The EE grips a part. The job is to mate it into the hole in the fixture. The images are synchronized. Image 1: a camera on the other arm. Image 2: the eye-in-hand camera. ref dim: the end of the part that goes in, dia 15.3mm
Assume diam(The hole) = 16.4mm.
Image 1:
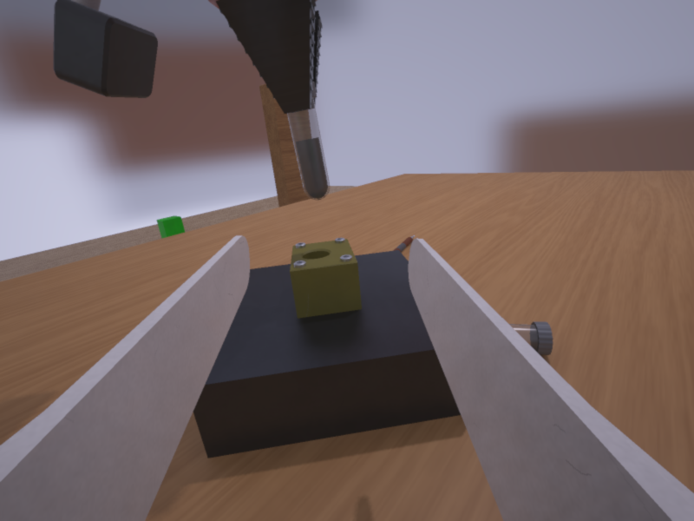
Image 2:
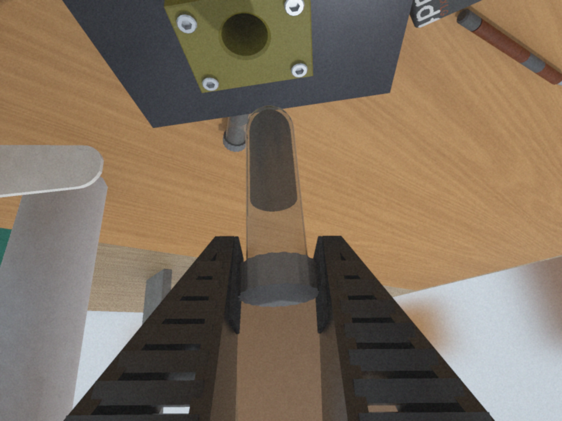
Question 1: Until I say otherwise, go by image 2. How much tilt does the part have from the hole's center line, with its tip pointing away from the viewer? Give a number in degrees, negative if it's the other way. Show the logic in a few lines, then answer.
Tip at (269, 113)
50 mm back along its center line: (276, 255)
If it were straight, that would be at (282, 260)
The difference has a component of 4.7 px toward the viewer
At about 1.22 px/mm, that's 4.7 / 1.22 = 3.9 mm
Its rear end leans asin(3.9 / 50) = 4° that way, so its tip points away from the viewer
So: +4
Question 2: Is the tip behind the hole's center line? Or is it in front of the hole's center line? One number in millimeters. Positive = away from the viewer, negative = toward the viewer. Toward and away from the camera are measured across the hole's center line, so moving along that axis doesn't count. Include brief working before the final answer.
Image 2: tip at (269, 113), hole at (244, 37)
Image 1: tip at (319, 199), hole at (315, 253)
Let g be the gap along the axis, d the offset away from image 2's camera, and s the offset to the right in image 2
s ≈ 6.3 mm
In image 2 it looks 22.1 mm out along the axis: 0.58 g + 0.81 d - 0.03 s = 22.1
In image 1 it looks 31.0 mm out along the axis: 0.95 g - 0.04 d + 0.31 s = 31.0
Solving: g = 30.8 mm, d = 5.5 mm
So: +5.5
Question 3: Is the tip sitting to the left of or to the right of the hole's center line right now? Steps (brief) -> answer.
Tip at (269, 113), hole at (244, 37)
Gap along the axis ≈ 30.9 mm
Pushed straight in, it lands at (263, 50)
Its miss has a component of 17.4 px to the right
Scale that way ≈ 2.77 px/mm
Offset = 17.4 / 2.77 = 6.3 mm
So: Right
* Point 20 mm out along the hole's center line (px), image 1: (311, 221)
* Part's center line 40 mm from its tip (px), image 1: (304, 126)
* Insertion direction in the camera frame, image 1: [0.09, 0.94, 0.34]
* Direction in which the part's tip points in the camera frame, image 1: [0.17, 0.92, 0.36]
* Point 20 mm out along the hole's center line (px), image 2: (247, 78)
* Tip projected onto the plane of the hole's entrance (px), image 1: (325, 249)
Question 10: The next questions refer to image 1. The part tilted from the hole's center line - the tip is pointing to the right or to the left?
Right
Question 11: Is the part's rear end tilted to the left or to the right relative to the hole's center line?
Left
